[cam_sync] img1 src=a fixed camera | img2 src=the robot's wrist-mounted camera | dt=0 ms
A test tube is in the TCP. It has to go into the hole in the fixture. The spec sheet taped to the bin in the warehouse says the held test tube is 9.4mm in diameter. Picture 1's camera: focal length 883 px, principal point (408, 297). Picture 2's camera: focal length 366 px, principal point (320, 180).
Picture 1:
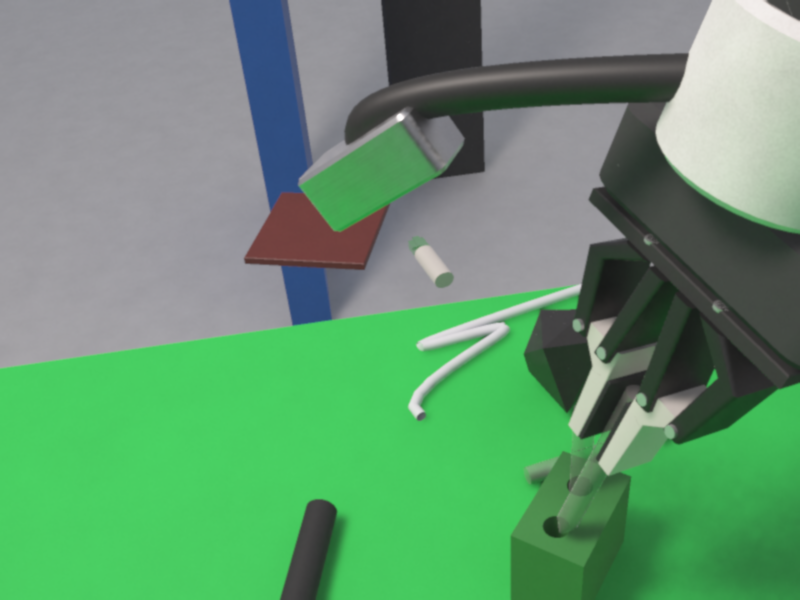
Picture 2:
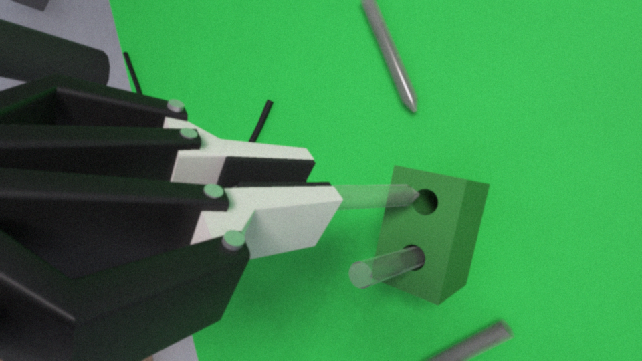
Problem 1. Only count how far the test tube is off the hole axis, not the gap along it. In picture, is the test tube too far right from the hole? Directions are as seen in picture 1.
Yes
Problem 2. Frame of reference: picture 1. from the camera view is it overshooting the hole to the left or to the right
to the right
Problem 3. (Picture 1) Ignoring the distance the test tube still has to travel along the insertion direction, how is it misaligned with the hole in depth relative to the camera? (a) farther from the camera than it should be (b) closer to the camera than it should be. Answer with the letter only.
b
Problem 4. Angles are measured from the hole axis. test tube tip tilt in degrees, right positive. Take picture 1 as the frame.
-17
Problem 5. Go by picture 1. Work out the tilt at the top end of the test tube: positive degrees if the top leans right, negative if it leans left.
+17°
